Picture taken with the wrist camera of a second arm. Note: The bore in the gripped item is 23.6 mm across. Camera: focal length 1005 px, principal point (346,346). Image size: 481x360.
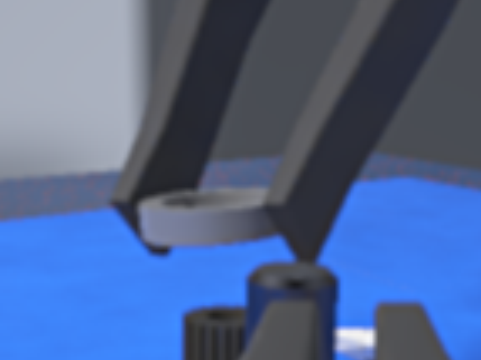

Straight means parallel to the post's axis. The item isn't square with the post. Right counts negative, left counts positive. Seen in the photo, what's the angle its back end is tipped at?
5°
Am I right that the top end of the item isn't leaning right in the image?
Yes
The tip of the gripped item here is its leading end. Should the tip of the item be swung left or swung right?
It should be swung left.
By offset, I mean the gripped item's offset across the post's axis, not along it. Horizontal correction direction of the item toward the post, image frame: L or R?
R
